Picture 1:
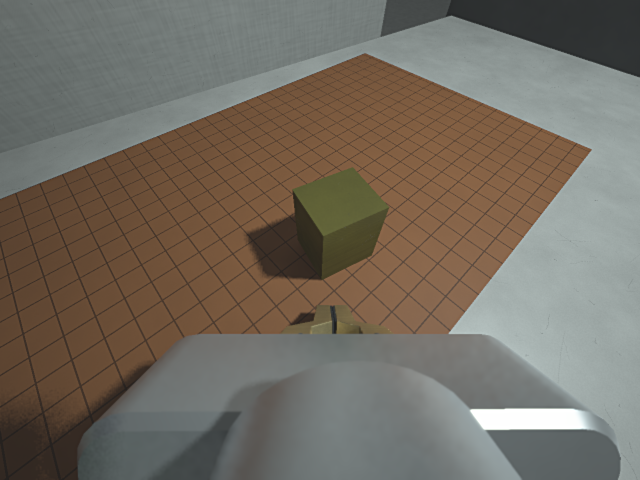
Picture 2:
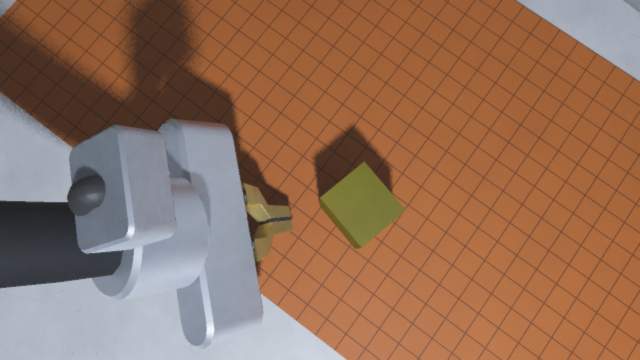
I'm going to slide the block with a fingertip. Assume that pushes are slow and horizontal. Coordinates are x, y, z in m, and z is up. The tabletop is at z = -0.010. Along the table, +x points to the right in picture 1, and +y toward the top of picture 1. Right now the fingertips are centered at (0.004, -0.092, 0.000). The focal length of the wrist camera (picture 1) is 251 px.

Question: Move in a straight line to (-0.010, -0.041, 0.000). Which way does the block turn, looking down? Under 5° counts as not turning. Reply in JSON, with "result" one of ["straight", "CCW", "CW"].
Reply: {"result": "CW"}

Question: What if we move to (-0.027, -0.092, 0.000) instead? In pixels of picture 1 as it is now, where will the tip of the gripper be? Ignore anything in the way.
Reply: (282, 316)

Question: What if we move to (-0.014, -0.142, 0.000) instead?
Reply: (300, 411)
